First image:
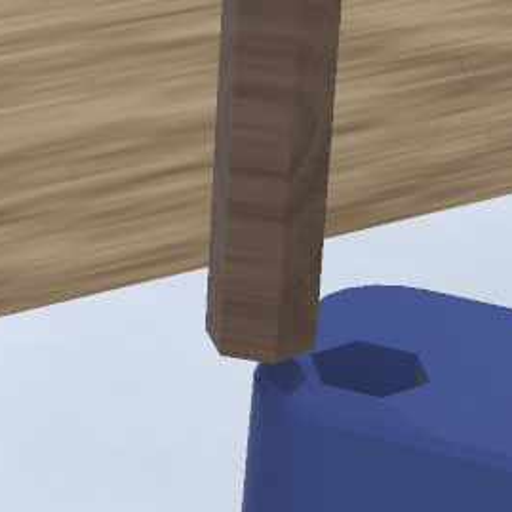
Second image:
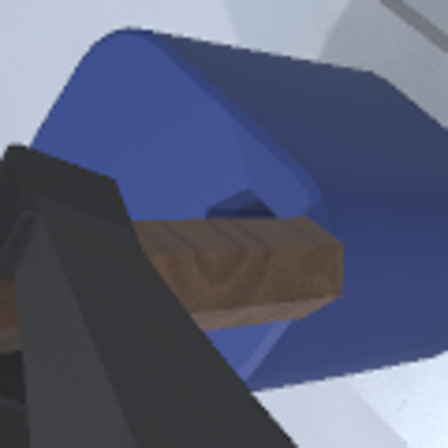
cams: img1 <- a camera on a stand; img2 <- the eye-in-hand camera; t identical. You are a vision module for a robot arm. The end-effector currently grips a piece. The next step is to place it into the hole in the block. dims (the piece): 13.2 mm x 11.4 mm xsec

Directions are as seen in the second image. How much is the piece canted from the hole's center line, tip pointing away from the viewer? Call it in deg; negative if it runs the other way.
1

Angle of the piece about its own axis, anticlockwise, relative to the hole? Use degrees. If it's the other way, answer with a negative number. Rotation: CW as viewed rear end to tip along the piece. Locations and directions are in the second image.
7

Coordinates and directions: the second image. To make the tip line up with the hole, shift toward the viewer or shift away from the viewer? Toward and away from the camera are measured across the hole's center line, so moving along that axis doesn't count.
Away

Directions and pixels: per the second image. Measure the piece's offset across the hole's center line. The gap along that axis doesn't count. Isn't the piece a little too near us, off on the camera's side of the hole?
Yes

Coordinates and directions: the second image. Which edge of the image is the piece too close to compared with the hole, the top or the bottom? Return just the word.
bottom
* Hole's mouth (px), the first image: [369, 368]
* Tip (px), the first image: [259, 341]
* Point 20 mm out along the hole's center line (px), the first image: [388, 209]
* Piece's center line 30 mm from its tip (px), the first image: [275, 94]
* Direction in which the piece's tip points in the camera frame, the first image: [0.00, 0.87, 0.50]
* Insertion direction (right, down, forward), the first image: [-0.02, 0.86, 0.51]
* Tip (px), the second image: [306, 267]
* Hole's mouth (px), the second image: [240, 240]
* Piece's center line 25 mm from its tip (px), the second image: [193, 276]
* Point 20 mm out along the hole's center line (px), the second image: [148, 241]
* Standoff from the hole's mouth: 3 mm
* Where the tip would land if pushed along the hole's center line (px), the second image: [318, 266]
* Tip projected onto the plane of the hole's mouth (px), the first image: [257, 363]

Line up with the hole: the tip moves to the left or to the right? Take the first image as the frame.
Right

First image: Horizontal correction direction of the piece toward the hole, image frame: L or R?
R
